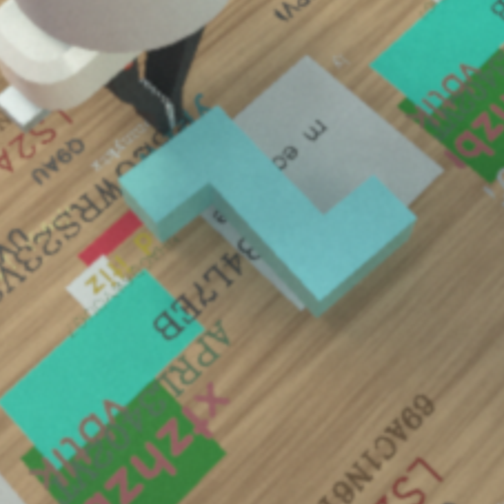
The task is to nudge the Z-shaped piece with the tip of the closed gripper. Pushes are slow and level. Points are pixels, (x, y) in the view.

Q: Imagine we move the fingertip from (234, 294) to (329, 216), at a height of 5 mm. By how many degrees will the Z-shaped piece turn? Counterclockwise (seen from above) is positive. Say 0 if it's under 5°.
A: 38
